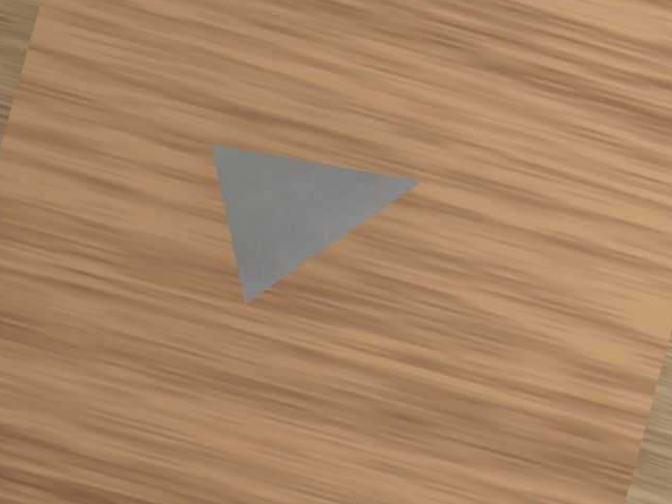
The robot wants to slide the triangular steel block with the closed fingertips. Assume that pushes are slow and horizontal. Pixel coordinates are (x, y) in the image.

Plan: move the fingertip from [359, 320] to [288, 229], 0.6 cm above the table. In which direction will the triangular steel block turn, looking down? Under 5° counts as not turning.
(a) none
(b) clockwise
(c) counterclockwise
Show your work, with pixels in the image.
In the image, it goes mostly up.
The center of mass is at [294, 210].
The push's line passes left of the center of mass.
Pushing up, left of the center of mass, turns it clockwise.
Answer: b
